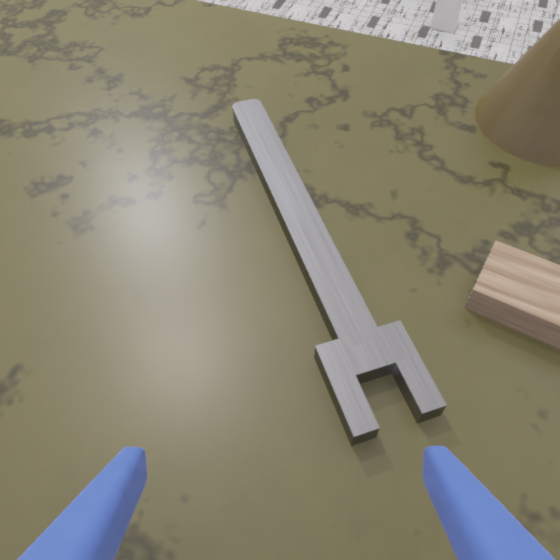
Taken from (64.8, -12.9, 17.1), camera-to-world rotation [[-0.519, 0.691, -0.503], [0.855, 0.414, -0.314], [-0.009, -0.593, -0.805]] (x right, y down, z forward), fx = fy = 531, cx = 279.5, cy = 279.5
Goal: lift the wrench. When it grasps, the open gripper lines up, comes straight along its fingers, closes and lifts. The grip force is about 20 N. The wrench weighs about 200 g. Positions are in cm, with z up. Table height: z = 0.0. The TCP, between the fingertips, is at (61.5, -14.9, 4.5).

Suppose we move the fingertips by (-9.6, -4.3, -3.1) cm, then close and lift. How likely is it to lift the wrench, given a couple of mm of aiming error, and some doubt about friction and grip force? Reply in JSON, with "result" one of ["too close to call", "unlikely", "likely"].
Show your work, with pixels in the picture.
Open fingertips: (235, 224) and (398, 223)
Their height above the table: 1.4 cm
Way in: clear.
Between the pads: nothing. They close 0.1 cm to the side of it.
Answer: {"result": "unlikely"}

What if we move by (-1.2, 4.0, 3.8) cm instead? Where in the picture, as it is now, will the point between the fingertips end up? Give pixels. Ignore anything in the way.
(532, 457)

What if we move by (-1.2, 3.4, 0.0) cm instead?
(440, 497)

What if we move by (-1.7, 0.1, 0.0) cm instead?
(324, 408)

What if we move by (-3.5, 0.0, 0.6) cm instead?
(354, 339)
